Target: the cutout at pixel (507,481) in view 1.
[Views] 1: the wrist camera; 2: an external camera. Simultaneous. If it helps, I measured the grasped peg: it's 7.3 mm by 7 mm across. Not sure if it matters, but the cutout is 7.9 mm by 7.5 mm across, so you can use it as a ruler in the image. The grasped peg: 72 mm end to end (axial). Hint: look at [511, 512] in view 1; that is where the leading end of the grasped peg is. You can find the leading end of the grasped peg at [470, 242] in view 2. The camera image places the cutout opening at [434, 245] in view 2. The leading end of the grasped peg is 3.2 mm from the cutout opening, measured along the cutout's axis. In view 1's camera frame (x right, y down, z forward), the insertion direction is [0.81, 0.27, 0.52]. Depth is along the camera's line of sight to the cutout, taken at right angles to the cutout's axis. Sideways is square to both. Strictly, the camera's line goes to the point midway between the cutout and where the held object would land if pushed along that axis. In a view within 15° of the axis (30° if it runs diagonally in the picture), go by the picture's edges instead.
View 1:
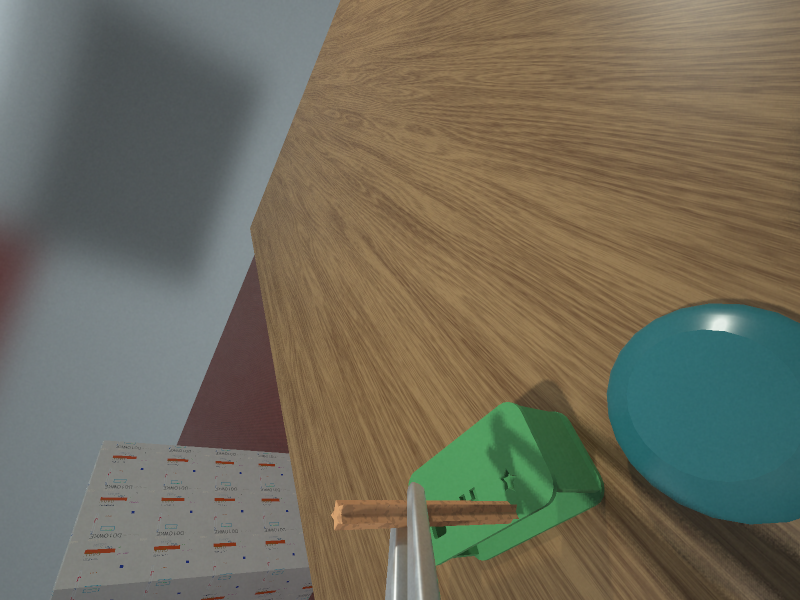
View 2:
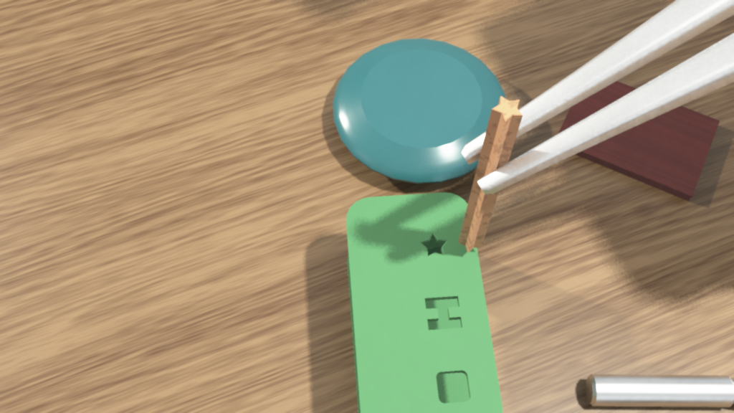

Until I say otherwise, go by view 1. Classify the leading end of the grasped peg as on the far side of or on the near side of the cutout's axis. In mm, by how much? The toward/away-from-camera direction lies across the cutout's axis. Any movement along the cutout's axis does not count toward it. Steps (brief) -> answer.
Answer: View 1: tip at [511, 512], cutout at [507, 481]
View 2: tip at [470, 242], cutout at [434, 245]
Let g be the gap along the axis, d the offset away from view 1's camera, and s the offset downward in view 1
s ≈ 10.5 mm
In view 1 it looks -0.6 mm out along the axis: 0.64 g + 0.77 d - 0.04 s = -0.6
In view 2 it looks 3.1 mm out along the axis: 0.44 g - 0.89 d - 0.09 s = 3.1
Solving: g = 3.3 mm, d = -2.9 mm
So: near side, 2.9 mm
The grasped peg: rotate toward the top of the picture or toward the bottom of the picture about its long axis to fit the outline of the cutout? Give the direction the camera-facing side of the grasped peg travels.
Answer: down
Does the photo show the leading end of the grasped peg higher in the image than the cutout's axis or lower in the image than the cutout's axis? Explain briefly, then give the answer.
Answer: Tip at [511, 512], cutout at [507, 481]
Gap along the axis ≈ 3.2 mm
Pushed straight in, it lands at [517, 512]
Its miss has a component of 31.0 px toward the bottom of the picture
Scale that way ≈ 2.96 px/mm
Offset = 31.0 / 2.96 = 10.5 mm
So: lower
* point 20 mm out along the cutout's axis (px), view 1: [471, 479]
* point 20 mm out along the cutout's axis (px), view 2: [440, 215]
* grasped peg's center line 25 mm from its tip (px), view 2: [481, 203]
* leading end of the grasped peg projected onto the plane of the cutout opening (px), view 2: [468, 246]
